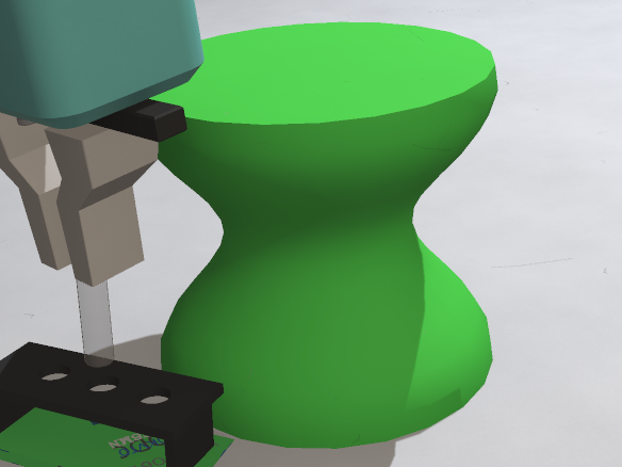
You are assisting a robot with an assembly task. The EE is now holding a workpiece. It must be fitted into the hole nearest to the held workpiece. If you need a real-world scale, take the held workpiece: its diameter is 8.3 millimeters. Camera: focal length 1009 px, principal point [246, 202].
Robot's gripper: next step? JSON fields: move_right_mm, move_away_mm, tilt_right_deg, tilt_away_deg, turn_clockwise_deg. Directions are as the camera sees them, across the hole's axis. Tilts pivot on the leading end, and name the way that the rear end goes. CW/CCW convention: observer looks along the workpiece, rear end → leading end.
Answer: {"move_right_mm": 0.3, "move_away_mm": -0.1, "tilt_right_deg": 0, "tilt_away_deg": 0, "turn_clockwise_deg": 0}
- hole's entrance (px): [102, 383]
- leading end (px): [99, 361]
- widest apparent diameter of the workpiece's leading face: 27 px
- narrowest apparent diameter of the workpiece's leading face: 12 px
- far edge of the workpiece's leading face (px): [99, 355]
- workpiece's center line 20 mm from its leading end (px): [93, 295]
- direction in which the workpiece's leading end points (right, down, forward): [0.04, 0.95, 0.32]
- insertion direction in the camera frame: [0.04, 0.95, 0.32]
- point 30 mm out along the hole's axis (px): [93, 285]
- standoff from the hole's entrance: 7 mm
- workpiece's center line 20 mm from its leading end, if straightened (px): [93, 295]
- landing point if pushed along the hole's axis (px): [101, 383]
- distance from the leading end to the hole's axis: 0 mm
